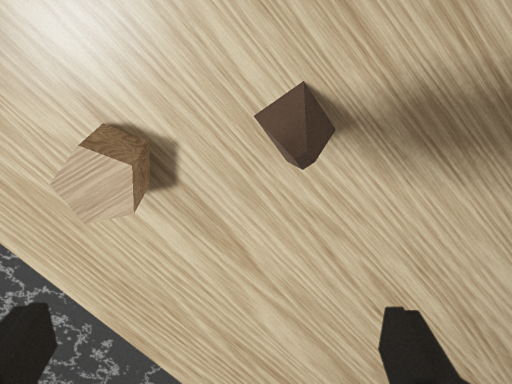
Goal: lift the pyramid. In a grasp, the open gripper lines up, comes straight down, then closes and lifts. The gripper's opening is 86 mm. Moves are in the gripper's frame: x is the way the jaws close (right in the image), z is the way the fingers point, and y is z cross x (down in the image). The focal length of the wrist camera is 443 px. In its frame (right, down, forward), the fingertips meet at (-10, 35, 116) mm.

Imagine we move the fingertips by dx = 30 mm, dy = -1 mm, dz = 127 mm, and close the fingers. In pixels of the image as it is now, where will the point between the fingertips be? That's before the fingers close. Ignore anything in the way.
(295, 155)

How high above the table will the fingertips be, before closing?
63 mm

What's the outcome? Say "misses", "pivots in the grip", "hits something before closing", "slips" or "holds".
holds

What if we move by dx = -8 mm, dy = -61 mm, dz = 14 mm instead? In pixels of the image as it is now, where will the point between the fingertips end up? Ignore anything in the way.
(179, 82)

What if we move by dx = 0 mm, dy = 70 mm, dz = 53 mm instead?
(232, 366)

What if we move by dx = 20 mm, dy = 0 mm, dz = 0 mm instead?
(293, 327)
